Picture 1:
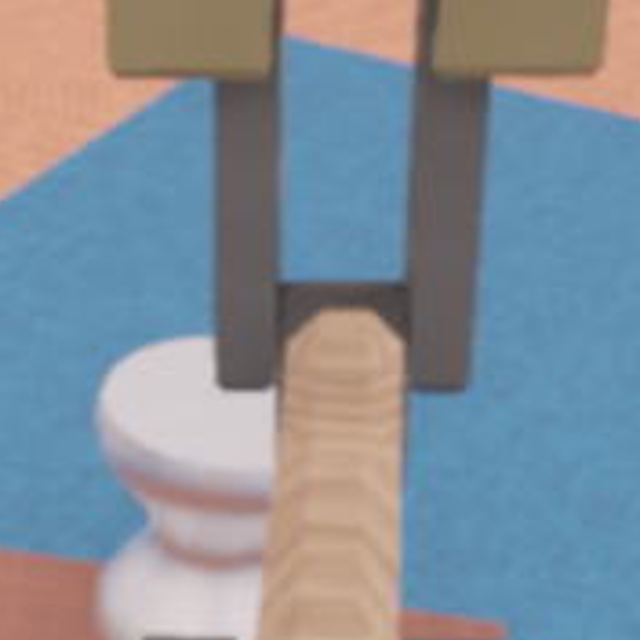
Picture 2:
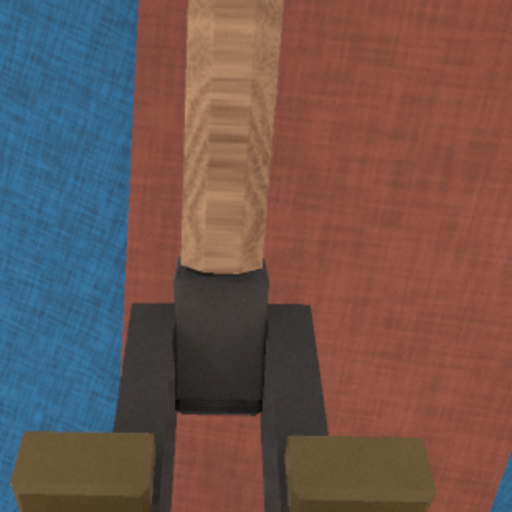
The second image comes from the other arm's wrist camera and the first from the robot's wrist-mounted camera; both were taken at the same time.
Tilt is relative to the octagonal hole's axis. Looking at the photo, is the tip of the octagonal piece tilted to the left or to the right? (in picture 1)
To the right.

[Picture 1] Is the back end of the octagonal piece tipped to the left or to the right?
left

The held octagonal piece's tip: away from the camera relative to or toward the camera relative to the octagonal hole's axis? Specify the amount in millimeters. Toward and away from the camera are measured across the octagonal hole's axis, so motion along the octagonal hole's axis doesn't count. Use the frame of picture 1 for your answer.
Toward, 12 mm
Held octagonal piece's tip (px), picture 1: (344, 363)
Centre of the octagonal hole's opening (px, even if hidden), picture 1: (340, 437)
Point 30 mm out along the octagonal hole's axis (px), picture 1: (340, 593)
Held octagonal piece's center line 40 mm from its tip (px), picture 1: (330, 581)
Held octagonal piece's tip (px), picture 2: (221, 261)
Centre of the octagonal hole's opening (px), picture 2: (221, 266)
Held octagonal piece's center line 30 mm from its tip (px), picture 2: (233, 40)
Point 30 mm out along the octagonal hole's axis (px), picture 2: (224, 70)
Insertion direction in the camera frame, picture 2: [0.01, 0.89, 0.45]
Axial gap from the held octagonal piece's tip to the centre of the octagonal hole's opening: 4 mm
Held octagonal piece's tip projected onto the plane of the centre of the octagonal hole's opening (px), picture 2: (221, 286)
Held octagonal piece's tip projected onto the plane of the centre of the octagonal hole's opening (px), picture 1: (344, 345)
